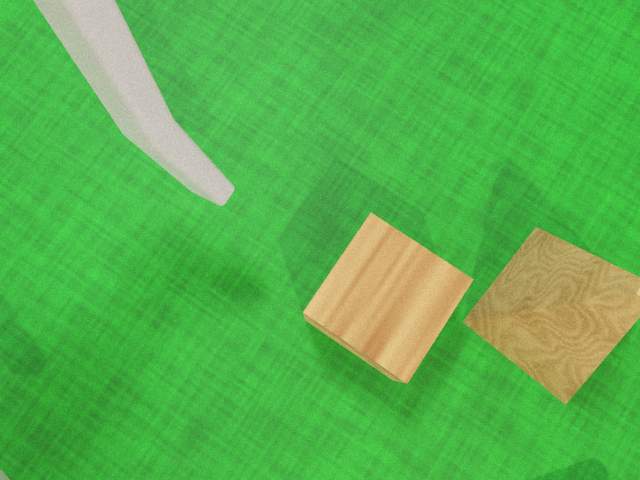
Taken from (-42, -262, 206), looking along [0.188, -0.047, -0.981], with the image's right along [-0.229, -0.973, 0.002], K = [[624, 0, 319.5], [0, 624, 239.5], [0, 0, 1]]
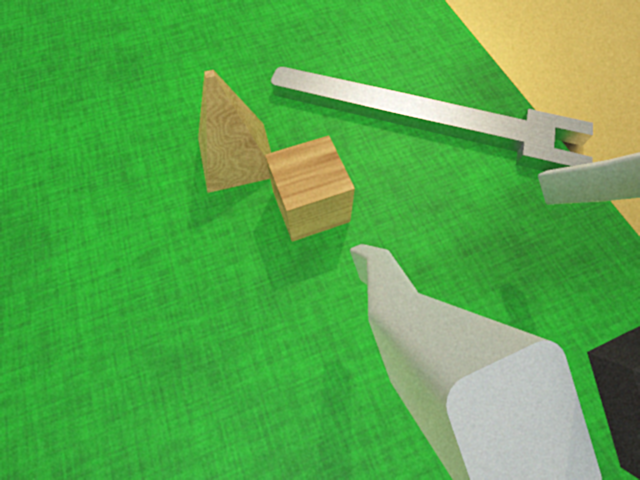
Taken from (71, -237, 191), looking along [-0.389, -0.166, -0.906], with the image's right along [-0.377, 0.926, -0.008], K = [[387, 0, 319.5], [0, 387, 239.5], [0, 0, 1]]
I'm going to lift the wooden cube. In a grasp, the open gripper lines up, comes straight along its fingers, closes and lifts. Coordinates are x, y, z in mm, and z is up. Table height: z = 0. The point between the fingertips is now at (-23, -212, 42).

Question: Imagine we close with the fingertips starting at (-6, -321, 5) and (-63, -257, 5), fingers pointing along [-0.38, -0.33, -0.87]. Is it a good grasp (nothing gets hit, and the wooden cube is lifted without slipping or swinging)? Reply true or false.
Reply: true
